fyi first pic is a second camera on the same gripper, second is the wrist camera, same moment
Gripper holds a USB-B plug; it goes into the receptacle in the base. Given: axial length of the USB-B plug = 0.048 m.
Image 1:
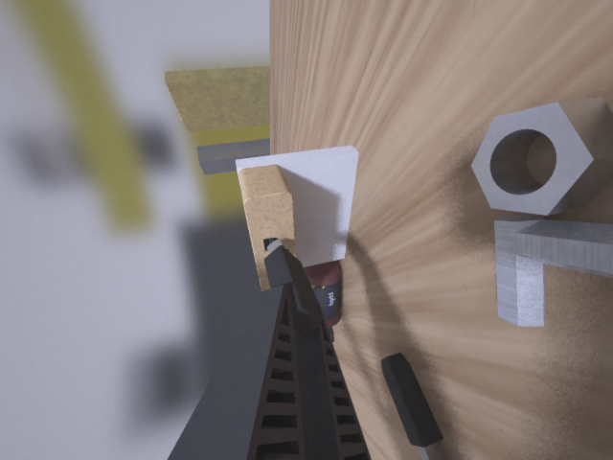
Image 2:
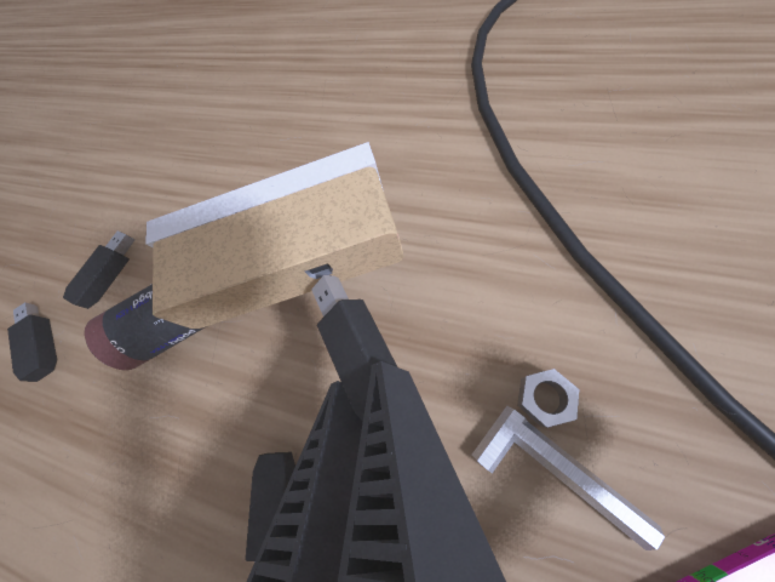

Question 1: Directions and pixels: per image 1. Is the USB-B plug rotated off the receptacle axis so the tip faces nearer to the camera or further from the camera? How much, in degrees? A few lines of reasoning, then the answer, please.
If it were straight, the USB-B plug would be seen about 45° from end-on
It's seen about 34° from end-on
Its rear end leans 45 - 34 = 11° nearer to the camera, so its tip points further from the camera
Answer: further, 11°

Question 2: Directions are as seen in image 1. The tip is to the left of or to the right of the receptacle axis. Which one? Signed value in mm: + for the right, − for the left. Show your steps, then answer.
Tip at x=277, y=246, receptacle at x=271, y=243
Gap along the axis ≈ 3.0 mm
Pushed straight in, it lands at x=276, y=242
Its miss has a component of 5.3 px to the right
Scale that way ≈ 2.02 px/mm
Offset = 5.3 / 2.02 = 2.6 mm
Answer: 2.6

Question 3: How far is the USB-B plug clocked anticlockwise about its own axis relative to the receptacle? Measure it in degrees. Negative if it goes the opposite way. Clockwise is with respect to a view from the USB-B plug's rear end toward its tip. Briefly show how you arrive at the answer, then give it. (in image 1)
Across its tip, its midline runs from x=272, y=251 to x=283, y=241
Matched to the receptacle, that would run from x=270, y=247 to x=285, y=245
So it's rolled about 35° anticlockwise
Answer: 35
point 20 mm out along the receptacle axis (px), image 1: x=279, y=274
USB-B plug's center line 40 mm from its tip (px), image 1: x=297, y=305
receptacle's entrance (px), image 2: x=320, y=272
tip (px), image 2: x=325, y=282
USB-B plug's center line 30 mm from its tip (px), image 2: x=362, y=360
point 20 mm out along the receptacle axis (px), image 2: x=332, y=326
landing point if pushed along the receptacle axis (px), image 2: x=324, y=274

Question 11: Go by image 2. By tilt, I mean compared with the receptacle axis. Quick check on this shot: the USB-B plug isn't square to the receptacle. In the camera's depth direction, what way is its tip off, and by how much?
Away from the camera, 2°

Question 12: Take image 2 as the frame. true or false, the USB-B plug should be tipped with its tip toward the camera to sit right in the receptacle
true
